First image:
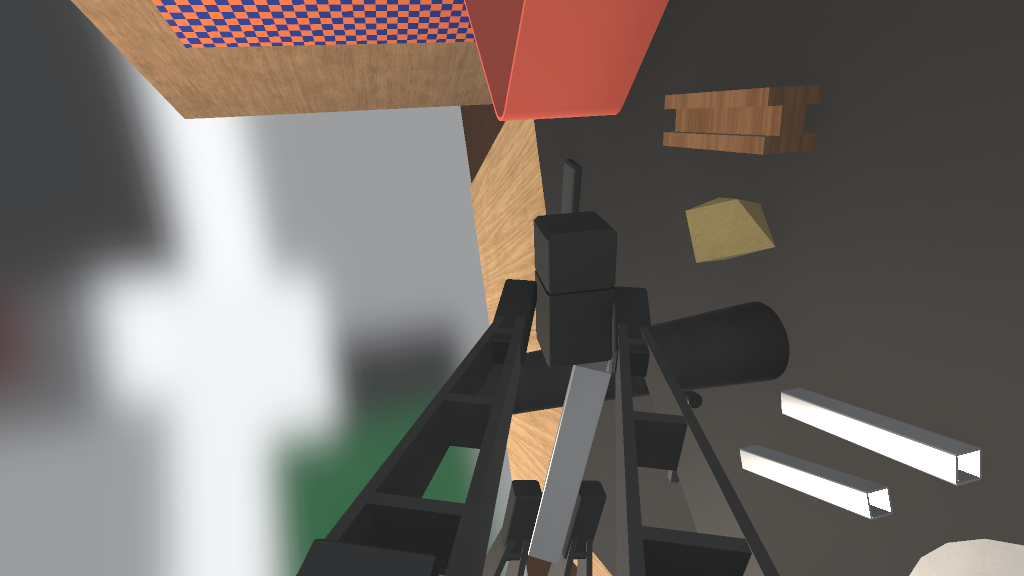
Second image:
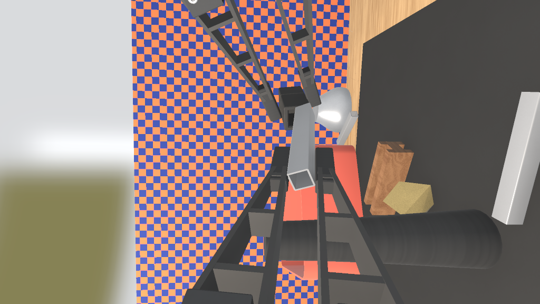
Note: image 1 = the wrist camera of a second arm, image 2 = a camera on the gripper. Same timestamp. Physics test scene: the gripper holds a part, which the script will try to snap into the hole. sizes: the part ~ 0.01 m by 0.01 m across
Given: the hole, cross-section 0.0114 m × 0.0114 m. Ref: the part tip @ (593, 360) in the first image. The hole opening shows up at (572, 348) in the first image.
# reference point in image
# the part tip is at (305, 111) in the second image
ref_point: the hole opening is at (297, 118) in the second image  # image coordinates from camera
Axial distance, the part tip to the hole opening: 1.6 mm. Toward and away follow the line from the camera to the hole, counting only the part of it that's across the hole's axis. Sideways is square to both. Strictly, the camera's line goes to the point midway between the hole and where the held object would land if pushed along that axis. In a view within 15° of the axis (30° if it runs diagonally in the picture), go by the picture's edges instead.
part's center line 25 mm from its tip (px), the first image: (574, 434)
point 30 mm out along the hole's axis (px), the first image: (571, 433)
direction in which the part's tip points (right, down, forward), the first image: [0.16, -0.91, -0.38]
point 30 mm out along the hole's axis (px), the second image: (306, 141)
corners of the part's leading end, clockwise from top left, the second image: (295, 107), (309, 102), (315, 115), (300, 120)
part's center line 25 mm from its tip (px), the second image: (303, 130)
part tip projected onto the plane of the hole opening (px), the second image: (304, 110)
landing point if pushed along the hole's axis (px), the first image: (594, 355)

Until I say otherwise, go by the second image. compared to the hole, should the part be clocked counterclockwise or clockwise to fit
clockwise

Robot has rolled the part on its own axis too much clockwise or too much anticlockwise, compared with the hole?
anticlockwise

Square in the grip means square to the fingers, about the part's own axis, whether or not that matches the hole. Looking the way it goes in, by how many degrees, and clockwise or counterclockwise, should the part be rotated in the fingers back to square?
It should be rotated 21° clockwise back to square.

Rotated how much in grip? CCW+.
+21°

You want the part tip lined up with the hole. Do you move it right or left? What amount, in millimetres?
left, 6.0 mm

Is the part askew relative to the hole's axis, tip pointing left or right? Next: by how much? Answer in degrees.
right, 11°

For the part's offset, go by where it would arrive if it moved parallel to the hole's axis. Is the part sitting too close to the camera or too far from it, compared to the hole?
Too close

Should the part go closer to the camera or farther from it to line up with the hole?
Farther

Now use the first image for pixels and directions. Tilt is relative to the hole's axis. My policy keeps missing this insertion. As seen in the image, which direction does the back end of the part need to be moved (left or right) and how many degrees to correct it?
Right, 11 degrees

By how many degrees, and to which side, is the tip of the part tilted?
11° to the right
